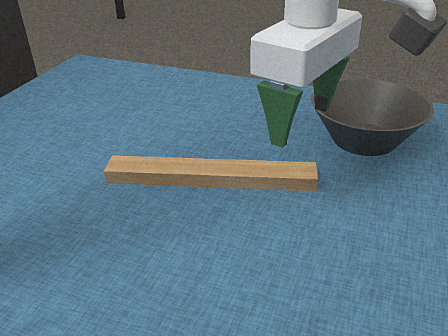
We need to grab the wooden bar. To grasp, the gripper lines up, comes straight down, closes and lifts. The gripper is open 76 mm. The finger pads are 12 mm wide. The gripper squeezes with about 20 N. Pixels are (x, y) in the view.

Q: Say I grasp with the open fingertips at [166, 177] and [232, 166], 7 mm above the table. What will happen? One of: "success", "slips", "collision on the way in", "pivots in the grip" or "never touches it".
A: collision on the way in
